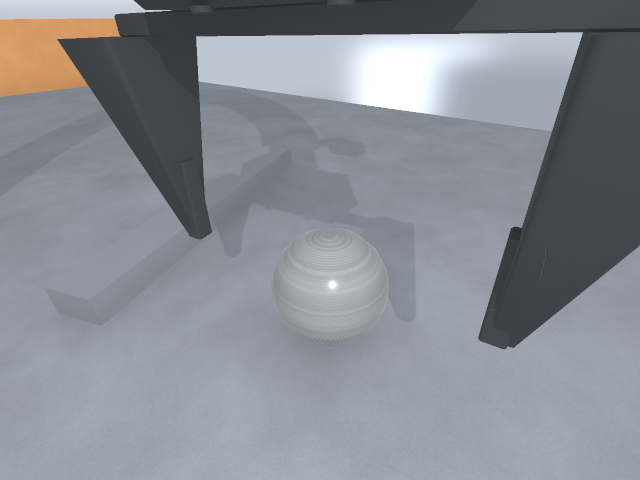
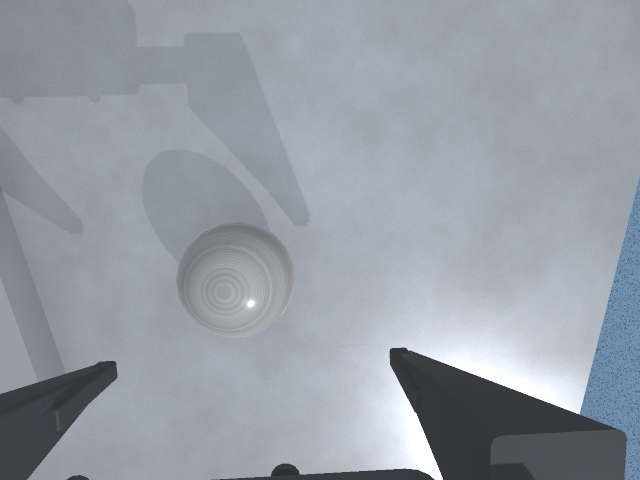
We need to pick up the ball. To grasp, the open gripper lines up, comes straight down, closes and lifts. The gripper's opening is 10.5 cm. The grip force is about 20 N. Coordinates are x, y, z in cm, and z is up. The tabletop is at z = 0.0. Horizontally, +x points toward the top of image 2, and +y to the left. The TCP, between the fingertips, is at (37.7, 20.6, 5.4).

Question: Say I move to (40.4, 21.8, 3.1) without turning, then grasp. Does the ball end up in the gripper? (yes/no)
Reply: yes

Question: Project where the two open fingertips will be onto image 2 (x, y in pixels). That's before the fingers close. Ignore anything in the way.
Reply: (115, 285) and (352, 276)

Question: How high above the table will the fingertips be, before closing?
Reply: 3.1 cm

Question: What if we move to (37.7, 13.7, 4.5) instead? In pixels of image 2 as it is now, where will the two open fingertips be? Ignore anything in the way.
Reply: (299, 356) and (545, 344)

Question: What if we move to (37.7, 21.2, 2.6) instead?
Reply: (139, 340) and (363, 330)

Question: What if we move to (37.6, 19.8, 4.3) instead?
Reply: (153, 359) and (403, 347)
